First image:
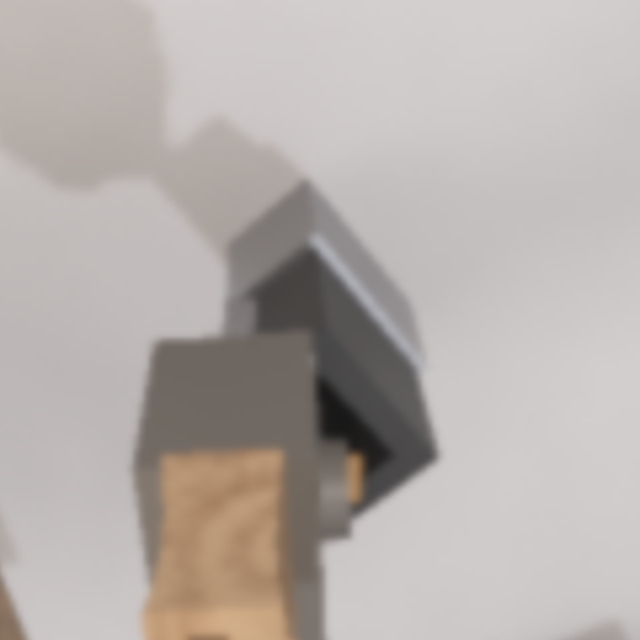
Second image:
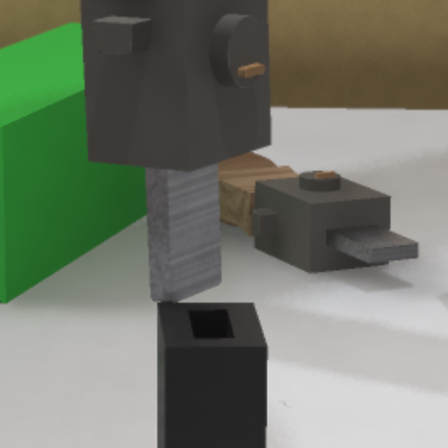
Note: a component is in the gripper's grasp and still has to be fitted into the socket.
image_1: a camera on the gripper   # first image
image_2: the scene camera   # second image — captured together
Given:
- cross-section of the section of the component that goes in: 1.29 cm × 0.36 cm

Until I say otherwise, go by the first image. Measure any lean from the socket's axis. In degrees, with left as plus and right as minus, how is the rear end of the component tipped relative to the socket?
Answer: +2°

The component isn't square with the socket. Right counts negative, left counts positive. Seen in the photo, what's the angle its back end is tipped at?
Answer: 2°

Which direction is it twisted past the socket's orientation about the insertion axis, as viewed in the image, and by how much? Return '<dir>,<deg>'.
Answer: clockwise,36

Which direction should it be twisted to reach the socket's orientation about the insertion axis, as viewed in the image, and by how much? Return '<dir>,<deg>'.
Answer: counterclockwise,36

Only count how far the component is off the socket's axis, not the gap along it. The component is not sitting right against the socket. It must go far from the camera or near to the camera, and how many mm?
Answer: Far from the camera, by 11.6 mm.

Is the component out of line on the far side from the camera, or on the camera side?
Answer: On the camera side, 11.6 mm.

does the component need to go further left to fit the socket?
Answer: no

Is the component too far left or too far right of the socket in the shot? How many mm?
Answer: Left, 10.7 mm
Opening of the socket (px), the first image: [342, 427]
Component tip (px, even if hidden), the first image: [244, 348]
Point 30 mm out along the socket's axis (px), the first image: [361, 555]
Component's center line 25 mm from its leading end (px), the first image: [239, 450]
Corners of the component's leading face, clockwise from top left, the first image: [225, 300], [255, 298], [262, 395], [234, 397]
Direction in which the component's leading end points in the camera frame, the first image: [0.01, -0.62, 0.79]
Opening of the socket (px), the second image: [210, 323]
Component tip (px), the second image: [186, 292]
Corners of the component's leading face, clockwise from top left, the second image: [152, 301], [199, 281], [220, 284], [173, 303]
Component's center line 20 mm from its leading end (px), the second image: [181, 152]
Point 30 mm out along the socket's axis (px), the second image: [212, 103]
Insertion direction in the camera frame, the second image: [-0.04, 0.96, 0.29]
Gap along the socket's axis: 0.3 mm
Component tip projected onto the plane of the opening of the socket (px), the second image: [186, 294]
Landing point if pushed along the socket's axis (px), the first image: [244, 347]

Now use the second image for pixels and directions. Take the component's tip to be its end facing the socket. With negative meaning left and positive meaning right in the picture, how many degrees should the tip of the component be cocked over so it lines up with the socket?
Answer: -2°

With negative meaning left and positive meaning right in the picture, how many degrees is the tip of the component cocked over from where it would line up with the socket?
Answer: 2°
